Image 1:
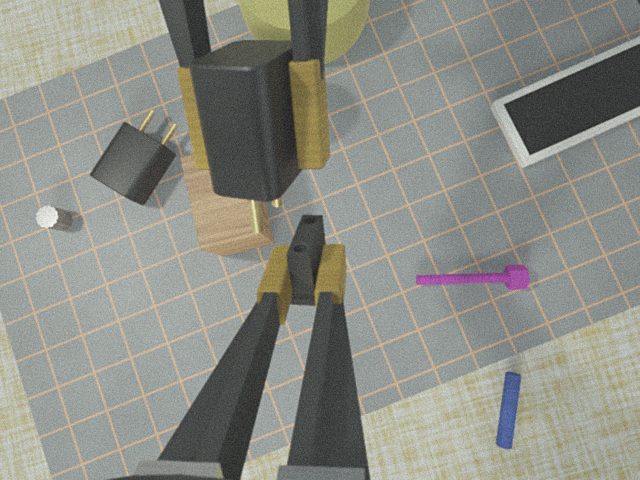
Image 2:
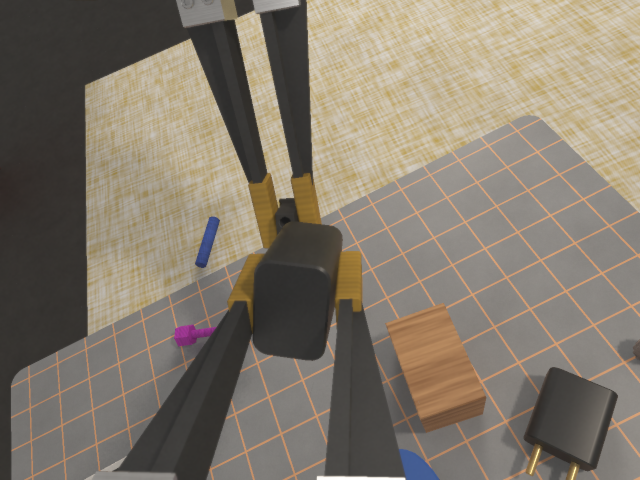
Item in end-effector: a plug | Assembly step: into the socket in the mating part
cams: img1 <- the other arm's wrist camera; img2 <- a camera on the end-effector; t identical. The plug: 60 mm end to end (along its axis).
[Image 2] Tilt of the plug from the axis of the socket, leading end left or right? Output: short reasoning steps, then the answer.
Leading end at [316, 248]
50 mm back along its center line: [295, 299]
If it were straight, that would be at [302, 299]
The difference has a component of 6.1 px left
At about 2.86 px/mm, that's 6.1 / 2.86 = 2.1 mm
Its rear end leans asin(2.1 / 50) = 2° that way, so its leading end points right
So: Right
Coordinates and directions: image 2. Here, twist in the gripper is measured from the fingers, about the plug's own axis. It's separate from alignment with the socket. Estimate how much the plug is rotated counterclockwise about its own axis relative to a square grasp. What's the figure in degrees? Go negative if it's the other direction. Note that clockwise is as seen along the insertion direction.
-8
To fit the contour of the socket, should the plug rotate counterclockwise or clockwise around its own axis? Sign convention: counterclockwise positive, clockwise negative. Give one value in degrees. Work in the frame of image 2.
+8
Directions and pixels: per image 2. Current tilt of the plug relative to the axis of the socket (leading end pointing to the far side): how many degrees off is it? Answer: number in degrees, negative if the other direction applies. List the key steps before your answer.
If it were straight, the plug would be seen about 21° from end-on
It's seen about 23° from end-on
Its rear end leans 23 - 21 = 2° to the far side, so its leading end points to the near side
So: -2
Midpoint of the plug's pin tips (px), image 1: [268, 217]
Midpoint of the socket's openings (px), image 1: [305, 233]
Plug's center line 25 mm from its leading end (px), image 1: [260, 156]
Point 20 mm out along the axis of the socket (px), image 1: [299, 185]
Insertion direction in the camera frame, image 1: [0.09, 0.83, 0.55]
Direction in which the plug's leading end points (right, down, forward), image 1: [0.05, 0.83, 0.56]
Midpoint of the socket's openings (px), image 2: [286, 242]
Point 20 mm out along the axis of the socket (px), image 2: [279, 258]
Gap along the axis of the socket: 5.8 mm
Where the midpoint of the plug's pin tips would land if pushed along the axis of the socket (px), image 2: [317, 244]
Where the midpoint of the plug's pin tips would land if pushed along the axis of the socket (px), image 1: [270, 230]
